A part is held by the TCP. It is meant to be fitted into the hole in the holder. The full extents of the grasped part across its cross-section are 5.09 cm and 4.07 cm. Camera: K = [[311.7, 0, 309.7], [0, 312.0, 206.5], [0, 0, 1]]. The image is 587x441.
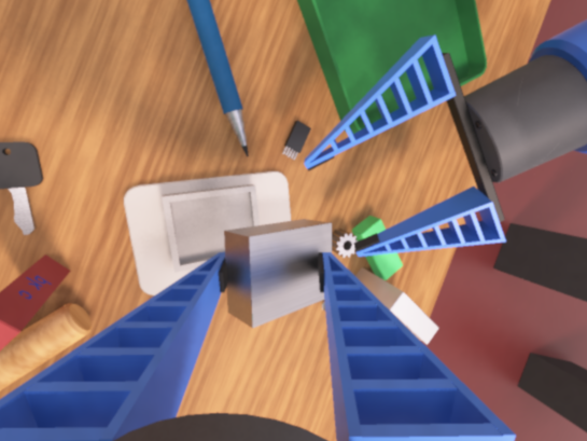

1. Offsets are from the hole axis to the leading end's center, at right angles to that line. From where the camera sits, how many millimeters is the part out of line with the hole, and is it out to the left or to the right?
17.0 mm, to the right

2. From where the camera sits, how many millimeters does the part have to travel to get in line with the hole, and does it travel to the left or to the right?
17.0 mm, to the left

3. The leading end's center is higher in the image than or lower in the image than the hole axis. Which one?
lower

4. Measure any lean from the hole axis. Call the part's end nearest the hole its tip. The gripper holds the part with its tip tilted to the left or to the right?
The tip is tilted to the left.

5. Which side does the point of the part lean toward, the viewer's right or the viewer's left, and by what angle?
The viewer's left, 19°

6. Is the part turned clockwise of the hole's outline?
Yes.

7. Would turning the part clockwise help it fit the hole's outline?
No.
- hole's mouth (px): (216, 227)
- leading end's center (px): (269, 261)
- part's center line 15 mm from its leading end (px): (286, 267)
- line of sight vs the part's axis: 38°

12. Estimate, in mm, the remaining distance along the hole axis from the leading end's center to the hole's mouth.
Unclear from nearly end-on: roughly 68 to 93 mm. A side view would settle it.
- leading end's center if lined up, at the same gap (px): (237, 259)
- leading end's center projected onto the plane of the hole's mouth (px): (239, 229)
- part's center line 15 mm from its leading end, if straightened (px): (278, 270)
